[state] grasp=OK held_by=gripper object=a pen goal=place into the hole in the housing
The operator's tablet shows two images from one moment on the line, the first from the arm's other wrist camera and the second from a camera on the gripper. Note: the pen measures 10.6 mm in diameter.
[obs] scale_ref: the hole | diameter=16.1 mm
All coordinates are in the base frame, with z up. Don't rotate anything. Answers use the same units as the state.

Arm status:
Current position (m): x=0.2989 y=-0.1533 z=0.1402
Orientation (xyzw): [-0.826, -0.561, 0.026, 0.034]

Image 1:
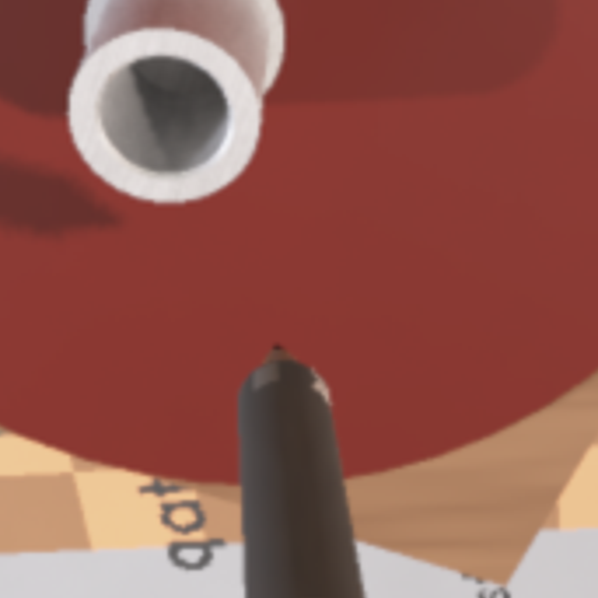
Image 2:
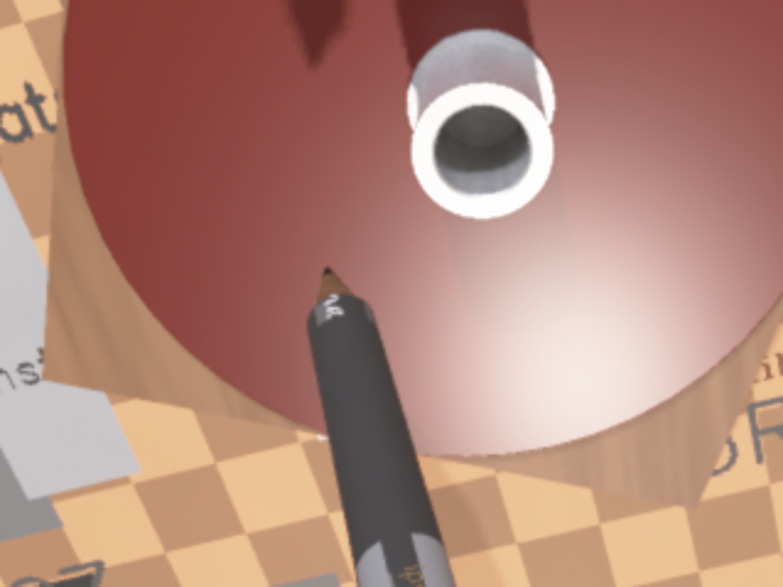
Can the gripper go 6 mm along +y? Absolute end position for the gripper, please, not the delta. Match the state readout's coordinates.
x=0.2989 y=-0.1473 z=0.1402
